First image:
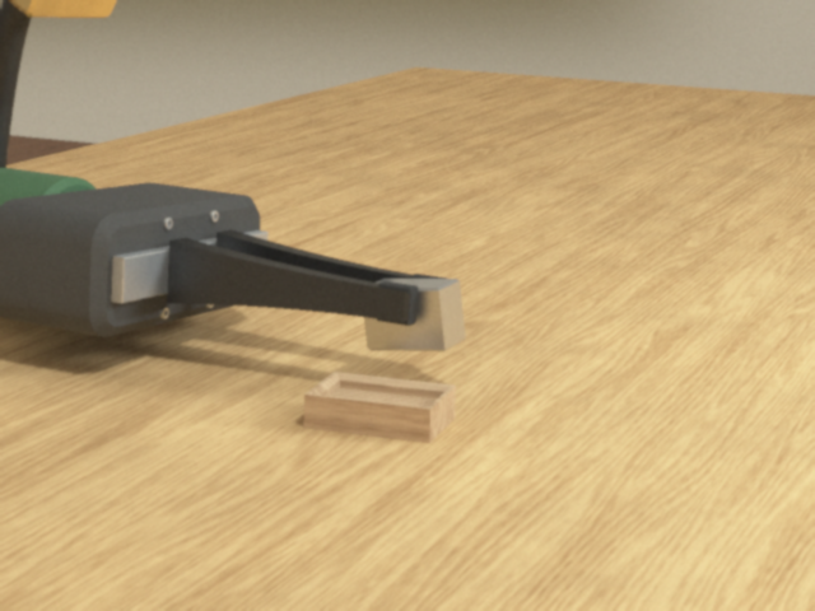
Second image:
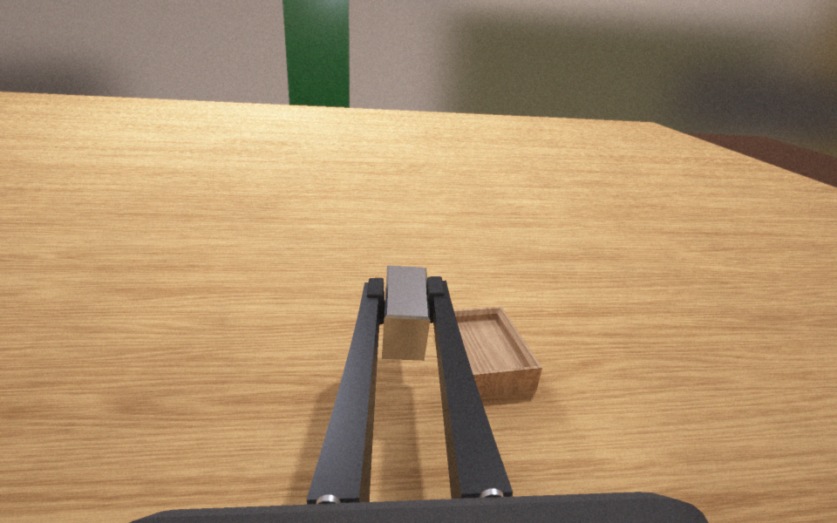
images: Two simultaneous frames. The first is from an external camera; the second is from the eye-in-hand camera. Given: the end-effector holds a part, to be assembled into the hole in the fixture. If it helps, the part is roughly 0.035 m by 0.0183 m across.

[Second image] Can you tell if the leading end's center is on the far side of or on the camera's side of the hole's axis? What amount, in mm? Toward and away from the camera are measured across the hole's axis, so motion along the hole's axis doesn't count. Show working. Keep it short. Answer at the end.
The second image: leading end at [402, 332], hole at [488, 336]
The first image: leading end at [416, 346], hole at [381, 389]
Let g be the gap along the axis, d the offset away from the second image's camera, and s the offset to the right in the second image
s ≈ -40.6 mm
In the second image it looks -5.7 mm out along the axis: 0.81 g + 0.59 d + 0.07 s = -5.7
In the first image it looks 17.8 mm out along the axis: 0.96 g - 0.18 d - 0.23 s = 17.8
Solving: g = 6.3 mm, d = -13.5 mm
=> camera's side, 13.5 mm

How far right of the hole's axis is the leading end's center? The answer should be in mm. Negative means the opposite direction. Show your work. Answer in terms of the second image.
Leading end at [402, 332], hole at [488, 336]
Gap along the axis ≈ 6.4 mm
Pushed straight in, it lands at [402, 343]
Its miss has a component of 85.3 px left
Scale that way ≈ 2.1 px/mm
Offset = 85.3 / 2.1 = 40.6 mm
=> -40.6

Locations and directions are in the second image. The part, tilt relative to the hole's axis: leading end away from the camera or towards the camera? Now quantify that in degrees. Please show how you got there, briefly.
If it were straight, the part would be seen about 53° from end-on
It's seen about 46° from end-on
Its top leans 53 - 46 = 7° towards the camera, so its leading end points away from the camera
=> away, 7°

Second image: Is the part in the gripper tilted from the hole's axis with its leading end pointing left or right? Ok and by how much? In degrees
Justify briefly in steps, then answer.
Leading end at [402, 332]
20 mm back along its center line: [406, 299]
If it were straight, that would be at [405, 295]
The difference has a component of 2.0 px right
At about 2.27 px/mm, that's 2.0 / 2.27 = 0.9 mm
Its top leans asin(0.9 / 20) = 3° that way, so its leading end points left
=> left, 3°

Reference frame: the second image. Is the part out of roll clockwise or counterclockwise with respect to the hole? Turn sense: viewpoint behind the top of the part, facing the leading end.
clockwise

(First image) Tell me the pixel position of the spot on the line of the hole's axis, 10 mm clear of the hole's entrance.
[381, 364]

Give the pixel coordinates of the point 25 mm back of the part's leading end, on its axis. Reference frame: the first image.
[410, 284]

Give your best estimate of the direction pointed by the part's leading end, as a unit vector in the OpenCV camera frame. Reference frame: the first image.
[0.10, 0.98, 0.19]

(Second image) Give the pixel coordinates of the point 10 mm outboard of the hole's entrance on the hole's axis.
[491, 319]

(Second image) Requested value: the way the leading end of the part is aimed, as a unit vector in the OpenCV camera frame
[-0.09, 0.81, 0.58]

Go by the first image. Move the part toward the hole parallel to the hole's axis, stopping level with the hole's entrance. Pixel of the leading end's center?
[416, 361]

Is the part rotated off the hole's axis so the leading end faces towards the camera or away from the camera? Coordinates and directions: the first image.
towards

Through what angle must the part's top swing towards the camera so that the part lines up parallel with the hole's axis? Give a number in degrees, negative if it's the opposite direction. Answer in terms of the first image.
2

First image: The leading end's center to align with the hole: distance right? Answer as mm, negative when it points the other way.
-13.5

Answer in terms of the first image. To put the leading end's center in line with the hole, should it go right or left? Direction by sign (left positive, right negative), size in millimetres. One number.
13.5
